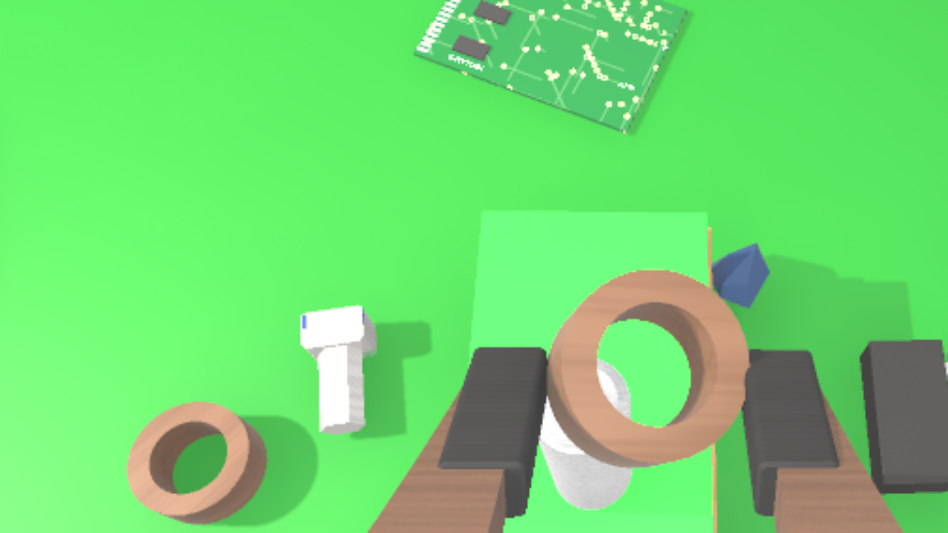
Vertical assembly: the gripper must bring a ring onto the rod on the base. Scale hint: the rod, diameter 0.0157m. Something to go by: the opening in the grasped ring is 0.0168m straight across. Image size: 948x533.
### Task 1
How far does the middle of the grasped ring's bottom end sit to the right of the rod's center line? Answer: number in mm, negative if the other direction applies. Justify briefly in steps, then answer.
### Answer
Lower end at (635, 376), rod at (579, 400)
Gap along the axis ≈ 10.8 mm
Pushed straight on, it lands at (635, 396)
Its miss has a component of 55.8 px to the right
Scale that way ≈ 6.51 px/mm
Offset = 55.8 / 6.51 = 8.6 mm
Final answer: 8.6

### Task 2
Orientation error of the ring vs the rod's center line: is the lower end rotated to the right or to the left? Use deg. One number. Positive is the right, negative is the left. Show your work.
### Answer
Lower end at (635, 376)
10 mm back along its center line: (652, 366)
If it were straight, that would be at (635, 355)
The difference has a component of 16.2 px to the right
At about 7.31 px/mm, that's 16.2 / 7.31 = 2.2 mm
Its top leans asin(2.2 / 10) = 13° that way, so its lower end points to the left
Final answer: -13

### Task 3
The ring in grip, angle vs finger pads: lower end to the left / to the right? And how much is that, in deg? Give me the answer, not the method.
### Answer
left, 14°

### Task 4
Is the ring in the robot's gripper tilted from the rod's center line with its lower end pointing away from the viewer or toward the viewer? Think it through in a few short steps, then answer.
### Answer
Lower end at (635, 376)
10 mm back along its center line: (652, 366)
If it were straight, that would be at (635, 355)
The difference has a component of 12.3 px toward the viewer
At about 6.98 px/mm, that's 12.3 / 6.98 = 1.8 mm
Its top leans asin(1.8 / 10) = 10° that way, so its lower end points away from the viewer
Final answer: away

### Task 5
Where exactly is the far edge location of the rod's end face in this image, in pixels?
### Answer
(576, 365)

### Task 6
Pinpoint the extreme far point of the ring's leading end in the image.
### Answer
(629, 289)

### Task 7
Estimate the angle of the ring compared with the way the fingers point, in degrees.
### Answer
43°
